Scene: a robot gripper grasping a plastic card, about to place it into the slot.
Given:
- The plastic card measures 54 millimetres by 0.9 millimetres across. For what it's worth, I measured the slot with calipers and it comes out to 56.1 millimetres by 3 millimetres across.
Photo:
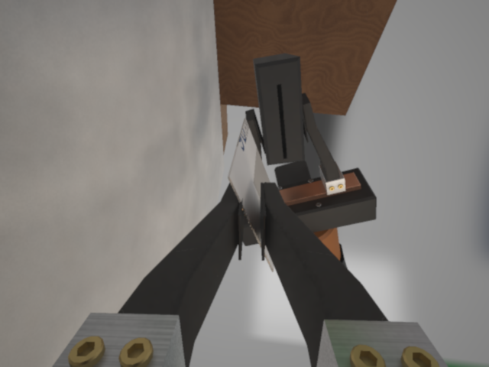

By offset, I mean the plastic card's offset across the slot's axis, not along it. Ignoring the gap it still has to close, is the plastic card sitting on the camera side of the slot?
No
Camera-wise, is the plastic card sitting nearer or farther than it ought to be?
farther
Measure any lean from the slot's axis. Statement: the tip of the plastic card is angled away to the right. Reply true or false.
true
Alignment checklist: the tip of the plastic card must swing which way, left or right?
left
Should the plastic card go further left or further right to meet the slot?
right
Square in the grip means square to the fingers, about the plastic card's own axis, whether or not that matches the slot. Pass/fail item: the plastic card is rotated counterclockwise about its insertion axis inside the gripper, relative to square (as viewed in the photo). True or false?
True
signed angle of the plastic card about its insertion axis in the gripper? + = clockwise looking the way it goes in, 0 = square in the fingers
-21°
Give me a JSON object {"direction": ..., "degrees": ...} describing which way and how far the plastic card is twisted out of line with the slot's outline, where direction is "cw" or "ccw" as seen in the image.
{"direction": "ccw", "degrees": 13}
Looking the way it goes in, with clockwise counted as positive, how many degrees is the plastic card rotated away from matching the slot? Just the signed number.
-13
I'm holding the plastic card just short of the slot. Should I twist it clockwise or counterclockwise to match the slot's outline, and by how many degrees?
Clockwise, 13 degrees.
